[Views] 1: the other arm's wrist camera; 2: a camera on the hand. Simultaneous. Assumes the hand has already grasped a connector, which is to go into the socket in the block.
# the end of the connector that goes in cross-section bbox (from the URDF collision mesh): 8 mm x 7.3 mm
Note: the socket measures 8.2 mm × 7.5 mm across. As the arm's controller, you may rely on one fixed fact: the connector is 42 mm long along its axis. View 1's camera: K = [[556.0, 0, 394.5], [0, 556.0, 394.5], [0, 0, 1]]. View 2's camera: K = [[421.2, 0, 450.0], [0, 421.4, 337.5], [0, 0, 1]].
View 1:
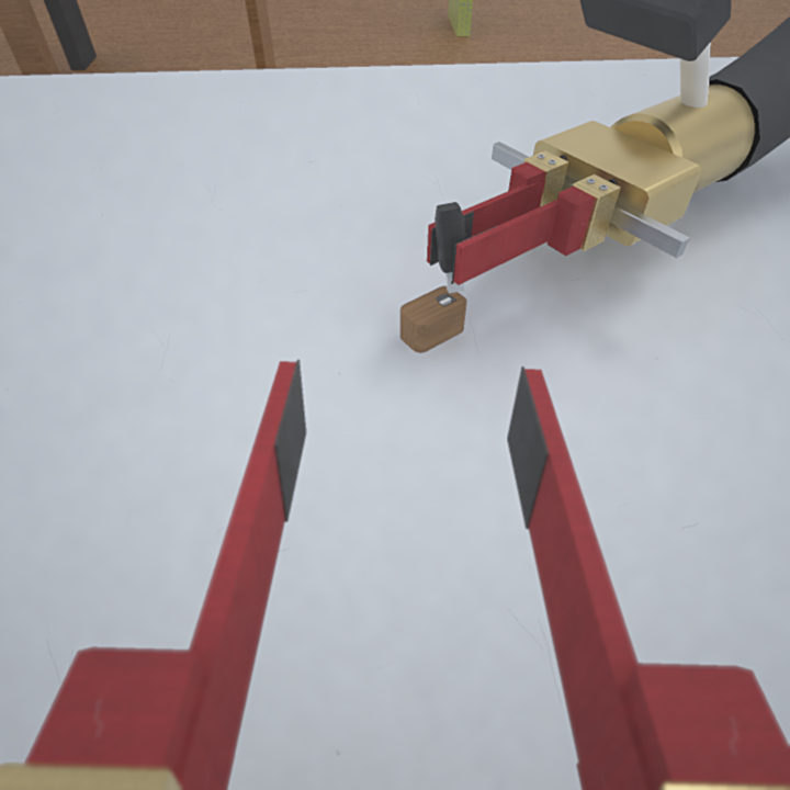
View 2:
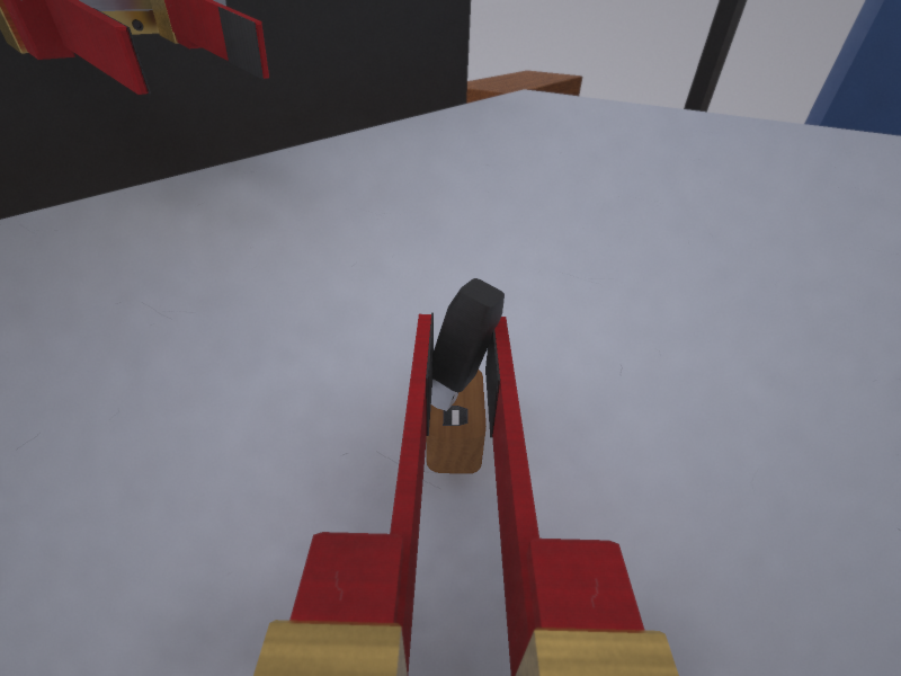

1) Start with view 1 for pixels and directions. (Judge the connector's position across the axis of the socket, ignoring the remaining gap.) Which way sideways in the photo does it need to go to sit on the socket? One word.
left

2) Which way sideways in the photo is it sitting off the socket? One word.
right

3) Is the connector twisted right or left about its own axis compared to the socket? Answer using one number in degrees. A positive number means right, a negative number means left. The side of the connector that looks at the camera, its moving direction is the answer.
-29

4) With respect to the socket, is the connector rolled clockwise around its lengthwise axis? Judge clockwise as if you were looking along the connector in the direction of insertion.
Yes

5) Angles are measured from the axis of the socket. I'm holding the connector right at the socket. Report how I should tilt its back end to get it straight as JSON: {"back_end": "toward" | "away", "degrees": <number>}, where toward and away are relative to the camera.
{"back_end": "toward", "degrees": 11}

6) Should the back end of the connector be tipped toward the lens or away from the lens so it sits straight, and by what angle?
Toward the lens, 11°

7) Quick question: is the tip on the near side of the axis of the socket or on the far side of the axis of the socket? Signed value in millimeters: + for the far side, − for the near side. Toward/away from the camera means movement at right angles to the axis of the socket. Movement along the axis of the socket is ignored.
-2

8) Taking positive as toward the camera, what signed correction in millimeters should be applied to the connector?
-2 mm
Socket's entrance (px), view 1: (445, 299)
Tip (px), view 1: (455, 289)
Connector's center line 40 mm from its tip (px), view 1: (448, 210)
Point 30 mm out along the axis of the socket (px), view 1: (449, 249)
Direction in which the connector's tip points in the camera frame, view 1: [0.14, 0.79, 0.59]
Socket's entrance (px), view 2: (455, 415)
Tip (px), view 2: (441, 400)
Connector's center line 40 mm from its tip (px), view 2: (480, 298)
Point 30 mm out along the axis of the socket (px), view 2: (459, 345)
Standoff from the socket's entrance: 9 mm
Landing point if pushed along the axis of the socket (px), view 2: (441, 419)
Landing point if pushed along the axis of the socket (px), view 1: (453, 302)
